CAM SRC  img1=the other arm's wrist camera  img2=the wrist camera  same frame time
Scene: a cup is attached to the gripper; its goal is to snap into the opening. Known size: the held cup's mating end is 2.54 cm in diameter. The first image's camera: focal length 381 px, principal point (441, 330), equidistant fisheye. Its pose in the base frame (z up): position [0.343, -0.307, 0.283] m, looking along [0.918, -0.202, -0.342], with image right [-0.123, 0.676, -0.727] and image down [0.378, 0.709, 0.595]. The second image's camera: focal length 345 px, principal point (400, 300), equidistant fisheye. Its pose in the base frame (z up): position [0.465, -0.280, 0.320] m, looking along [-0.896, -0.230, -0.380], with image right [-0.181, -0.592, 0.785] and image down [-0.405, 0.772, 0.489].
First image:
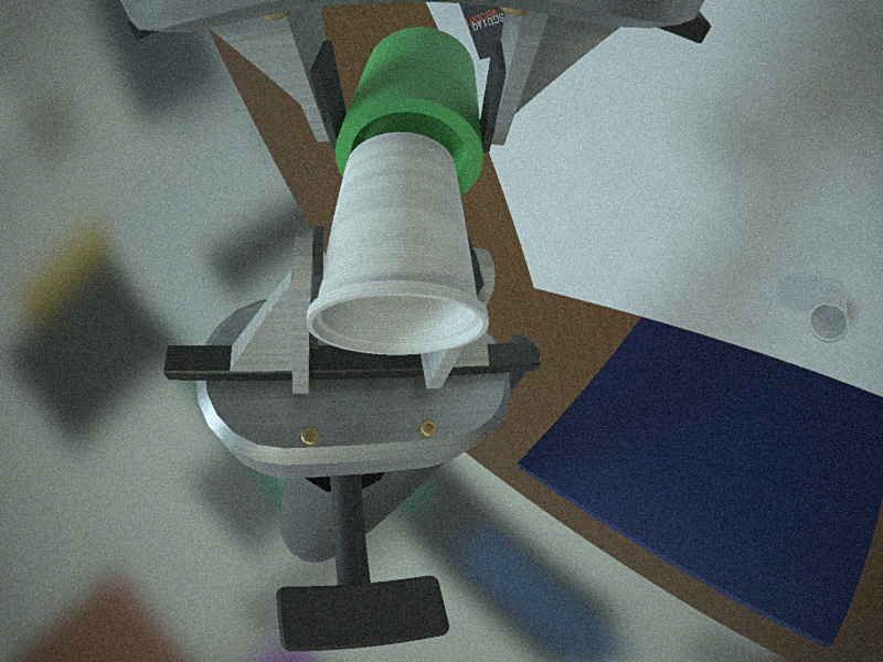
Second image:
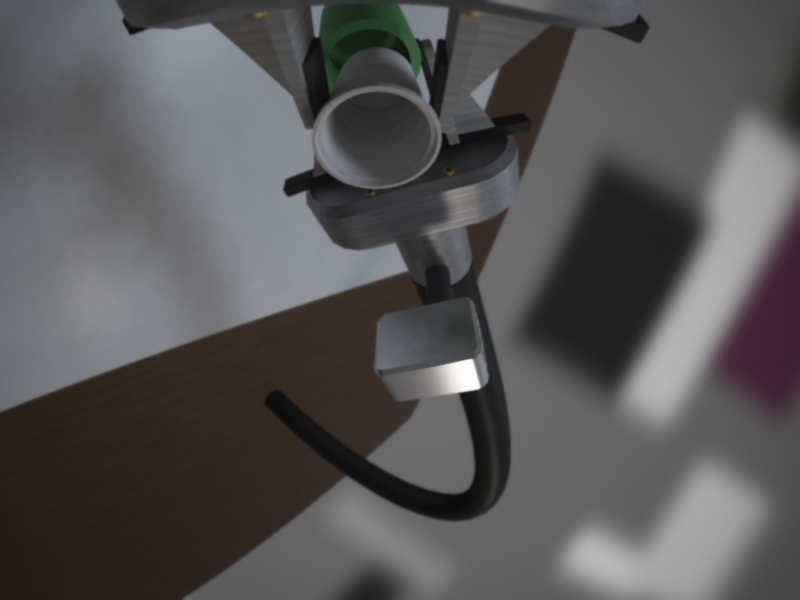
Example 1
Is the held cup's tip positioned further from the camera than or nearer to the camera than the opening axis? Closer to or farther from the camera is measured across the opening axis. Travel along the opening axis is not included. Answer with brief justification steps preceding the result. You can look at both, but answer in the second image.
The second image: tip at (376, 80), opening at (369, 65)
The first image: tip at (400, 172), opening at (408, 160)
Let g be the gap along the axis, d the offset away from the second image's camera, and s the offset to the right in the second image
s ≈ 1.6 mm
In the second image it looks 5.8 mm out along the axis: 0.47 g + 0.88 d - 0.01 s = 5.8
In the first image it looks 2.9 mm out along the axis: 0.63 g - 0.77 d - 0.04 s = 2.9
Solving: g = 7.7 mm, d = 2.5 mm
=> further
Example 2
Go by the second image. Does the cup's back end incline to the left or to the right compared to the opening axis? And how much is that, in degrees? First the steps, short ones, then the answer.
Tip at (376, 80)
30 mm back along its center line: (376, 124)
If it were straight, that would be at (386, 132)
The difference has a component of 8.4 px to the left
At about 3.59 px/mm, that's 8.4 / 3.59 = 2.3 mm
Its back end leans asin(2.3 / 30) = 4° that way, so its tip points to the right
=> left, 4°
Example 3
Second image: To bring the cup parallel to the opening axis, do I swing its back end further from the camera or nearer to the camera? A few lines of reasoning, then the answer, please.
If it were straight, the cup would be seen about 31° from end-on
It's seen about 25° from end-on
Its back end leans 31 - 25 = 6° nearer to the camera, so its tip points further from the camera
=> further
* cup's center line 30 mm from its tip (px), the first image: (397, 287)
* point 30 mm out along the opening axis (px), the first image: (397, 254)
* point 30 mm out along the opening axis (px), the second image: (377, 110)
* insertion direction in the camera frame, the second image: [-0.14, -0.91, 0.38]
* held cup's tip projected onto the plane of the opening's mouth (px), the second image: (374, 70)
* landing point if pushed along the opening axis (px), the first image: (403, 152)
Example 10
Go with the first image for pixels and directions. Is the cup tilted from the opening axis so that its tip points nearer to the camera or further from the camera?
nearer
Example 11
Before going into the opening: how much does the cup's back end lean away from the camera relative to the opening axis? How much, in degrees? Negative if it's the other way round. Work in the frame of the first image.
6
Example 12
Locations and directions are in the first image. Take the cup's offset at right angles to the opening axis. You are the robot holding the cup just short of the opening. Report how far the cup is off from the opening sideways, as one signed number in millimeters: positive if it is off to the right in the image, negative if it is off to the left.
-1.5 mm
